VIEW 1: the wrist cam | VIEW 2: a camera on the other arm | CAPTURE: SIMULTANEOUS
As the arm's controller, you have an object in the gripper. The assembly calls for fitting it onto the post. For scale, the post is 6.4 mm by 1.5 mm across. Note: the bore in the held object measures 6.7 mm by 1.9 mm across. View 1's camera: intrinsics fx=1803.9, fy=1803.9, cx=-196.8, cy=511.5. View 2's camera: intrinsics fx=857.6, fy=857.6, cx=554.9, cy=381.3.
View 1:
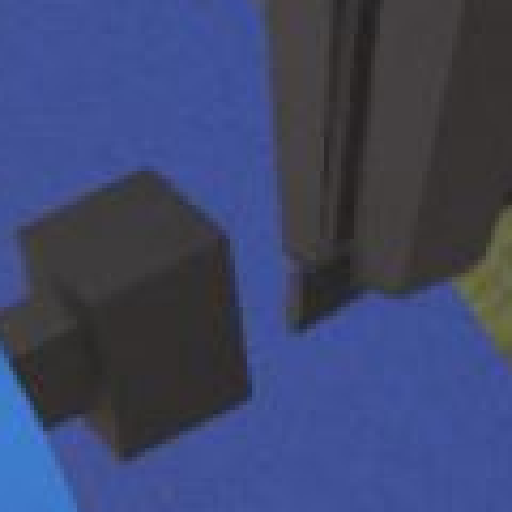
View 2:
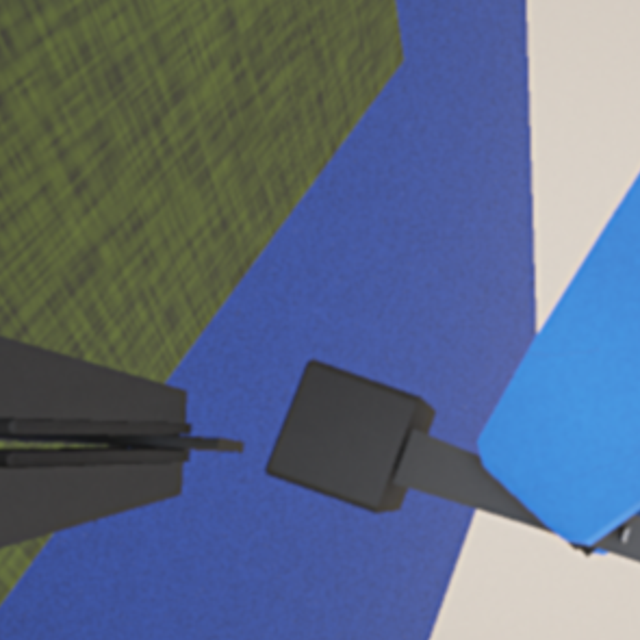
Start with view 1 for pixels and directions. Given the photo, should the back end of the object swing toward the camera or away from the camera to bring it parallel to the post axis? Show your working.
Leading end at (201, 282)
10 mm back along its center line: (96, 335)
If it were straight, that would be at (114, 331)
The difference has a component of 23.5 px away from the camera
At about 7.2 px/mm, that's 23.5 / 7.2 = 3.3 mm
Its back end leans asin(3.3 / 10) = 19° that way, so its leading end points toward the camera
So: toward
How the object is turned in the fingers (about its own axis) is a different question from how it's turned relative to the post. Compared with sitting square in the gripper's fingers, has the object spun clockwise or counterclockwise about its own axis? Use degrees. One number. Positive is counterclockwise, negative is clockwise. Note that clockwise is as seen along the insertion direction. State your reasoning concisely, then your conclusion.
Across its leading end, its midline runs from (187, 196) to (214, 362)
Square in the fingers, that would run from (191, 199) to (210, 358)
So it's rolled about 4° counterclockwise
So: 4
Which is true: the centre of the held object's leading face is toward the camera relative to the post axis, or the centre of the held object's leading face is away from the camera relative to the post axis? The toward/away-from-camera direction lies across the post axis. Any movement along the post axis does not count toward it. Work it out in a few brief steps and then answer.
View 1: leading end at (201, 282), post at (293, 304)
View 2: leading end at (307, 421), post at (231, 445)
Let g be the gap along the axis, d the offset away from view 1's camera, and s the offset downward in view 1
s ≈ -5.7 mm
In view 1 it looks 5.4 mm out along the axis: 0.76 g + 0.65 d + 0.01 s = 5.4
In view 2 it looks -3.1 mm across the axis (down is positive): 0.76 d - 0.66 s = -3.1
Solving: g = 14.9 mm, d = -9.0 mm
So: toward
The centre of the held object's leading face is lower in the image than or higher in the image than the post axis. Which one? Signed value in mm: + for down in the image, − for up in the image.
-5.7
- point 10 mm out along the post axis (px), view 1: (217, 350)
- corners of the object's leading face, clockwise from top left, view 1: (145, 160), (231, 234), (255, 403), (175, 324)
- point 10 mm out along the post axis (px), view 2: (304, 448)
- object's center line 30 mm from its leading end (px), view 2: (552, 508)
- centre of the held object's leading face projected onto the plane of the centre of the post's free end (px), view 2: (187, 416)
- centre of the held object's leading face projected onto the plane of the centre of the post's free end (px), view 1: (322, 213)
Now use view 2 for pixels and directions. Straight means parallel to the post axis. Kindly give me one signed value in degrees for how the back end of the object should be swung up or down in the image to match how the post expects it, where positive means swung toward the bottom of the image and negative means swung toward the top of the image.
-17°
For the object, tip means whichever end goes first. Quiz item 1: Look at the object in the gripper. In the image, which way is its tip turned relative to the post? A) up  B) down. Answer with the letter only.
A
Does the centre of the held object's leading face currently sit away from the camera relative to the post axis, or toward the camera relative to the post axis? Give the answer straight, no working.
toward
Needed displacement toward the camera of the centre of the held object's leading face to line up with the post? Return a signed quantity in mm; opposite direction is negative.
-10.2
